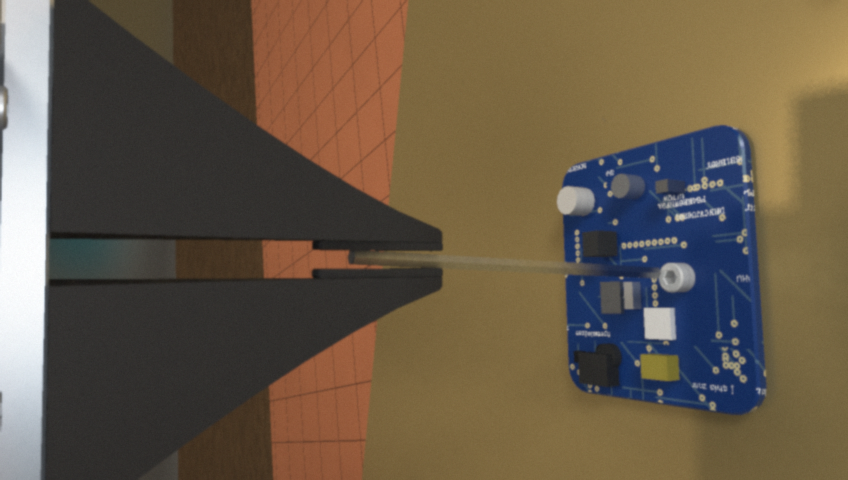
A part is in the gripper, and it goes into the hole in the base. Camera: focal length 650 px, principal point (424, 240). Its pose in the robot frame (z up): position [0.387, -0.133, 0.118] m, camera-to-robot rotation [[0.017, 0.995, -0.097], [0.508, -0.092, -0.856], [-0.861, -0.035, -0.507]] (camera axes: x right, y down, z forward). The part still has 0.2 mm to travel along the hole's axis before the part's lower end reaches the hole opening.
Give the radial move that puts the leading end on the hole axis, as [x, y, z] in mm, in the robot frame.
[1.2, 3.6, 0.0]
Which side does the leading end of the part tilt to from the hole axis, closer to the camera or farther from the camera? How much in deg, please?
0°
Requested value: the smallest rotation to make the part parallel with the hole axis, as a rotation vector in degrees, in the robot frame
[0, 1, 0]
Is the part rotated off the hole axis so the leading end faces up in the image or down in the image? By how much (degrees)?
Down, 1°
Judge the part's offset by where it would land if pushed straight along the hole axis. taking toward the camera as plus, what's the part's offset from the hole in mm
-4 mm
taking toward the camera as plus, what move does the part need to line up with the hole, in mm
+4 mm
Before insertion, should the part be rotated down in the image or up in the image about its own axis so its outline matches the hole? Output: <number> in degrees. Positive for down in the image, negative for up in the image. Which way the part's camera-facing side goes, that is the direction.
-4
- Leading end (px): (656, 273)
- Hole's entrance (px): (669, 277)
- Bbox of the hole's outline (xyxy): [663, 271, 675, 283]
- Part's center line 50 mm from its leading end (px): (490, 264)
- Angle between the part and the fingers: 3°
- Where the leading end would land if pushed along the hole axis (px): (657, 273)
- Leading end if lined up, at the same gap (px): (669, 277)
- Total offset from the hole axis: 4 mm
